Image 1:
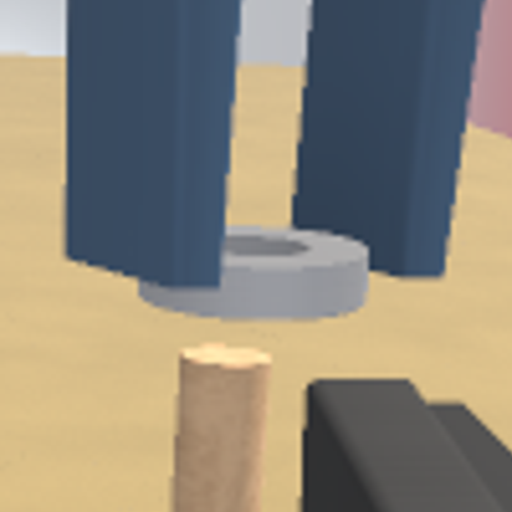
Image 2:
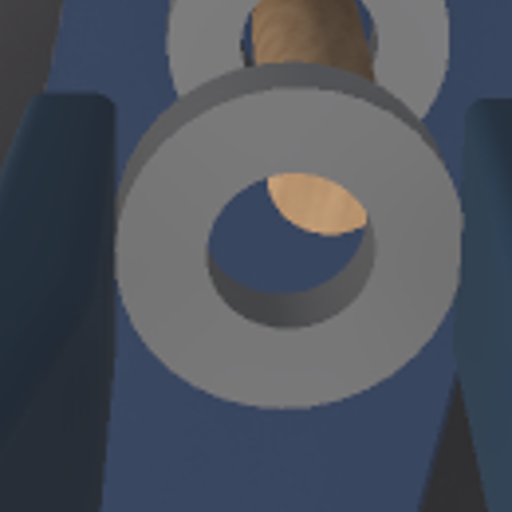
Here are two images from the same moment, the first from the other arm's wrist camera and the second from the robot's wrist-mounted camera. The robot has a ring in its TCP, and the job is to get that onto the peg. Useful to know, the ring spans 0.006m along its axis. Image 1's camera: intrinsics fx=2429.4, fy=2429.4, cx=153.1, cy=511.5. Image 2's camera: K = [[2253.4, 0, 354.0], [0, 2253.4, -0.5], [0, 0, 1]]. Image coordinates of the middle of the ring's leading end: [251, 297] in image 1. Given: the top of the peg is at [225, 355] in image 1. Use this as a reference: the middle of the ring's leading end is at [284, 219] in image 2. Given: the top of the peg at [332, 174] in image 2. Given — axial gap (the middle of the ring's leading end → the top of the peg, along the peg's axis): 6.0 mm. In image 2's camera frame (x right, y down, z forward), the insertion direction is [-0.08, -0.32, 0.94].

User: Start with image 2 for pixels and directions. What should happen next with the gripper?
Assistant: Tilt the ring's tail end 2° to the left, pivoting on its leading end. Move the ring 4.0 mm to the right. Then push it straight on.

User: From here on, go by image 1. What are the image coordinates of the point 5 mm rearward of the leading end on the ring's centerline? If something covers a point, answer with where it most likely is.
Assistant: [253, 252]

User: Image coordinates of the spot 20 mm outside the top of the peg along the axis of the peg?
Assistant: [238, 171]

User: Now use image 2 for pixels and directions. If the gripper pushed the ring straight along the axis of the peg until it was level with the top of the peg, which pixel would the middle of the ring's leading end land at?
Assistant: [281, 187]

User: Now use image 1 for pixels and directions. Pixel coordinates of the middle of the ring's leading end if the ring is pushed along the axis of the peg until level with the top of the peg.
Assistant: [247, 351]

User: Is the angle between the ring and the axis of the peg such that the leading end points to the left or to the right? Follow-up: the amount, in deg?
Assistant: right, 2°
